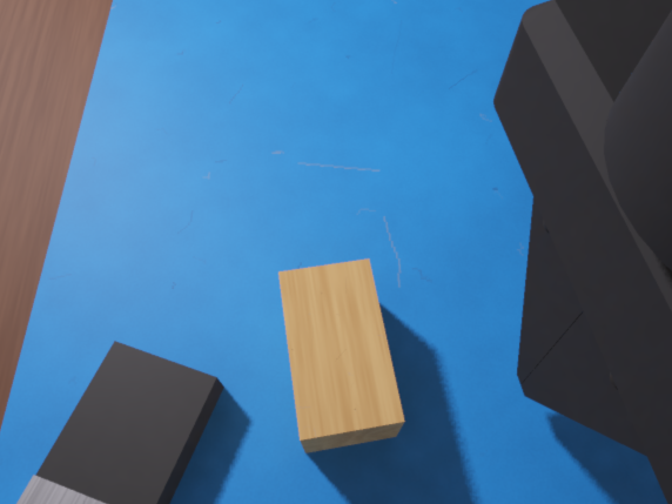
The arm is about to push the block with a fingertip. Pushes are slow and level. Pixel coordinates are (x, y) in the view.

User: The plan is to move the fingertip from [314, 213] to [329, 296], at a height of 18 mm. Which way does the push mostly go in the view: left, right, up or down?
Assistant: down

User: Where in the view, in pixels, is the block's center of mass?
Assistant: [337, 354]

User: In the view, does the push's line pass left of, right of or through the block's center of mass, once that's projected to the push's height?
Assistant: Through it

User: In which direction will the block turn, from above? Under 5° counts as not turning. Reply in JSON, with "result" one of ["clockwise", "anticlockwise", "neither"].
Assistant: {"result": "neither"}
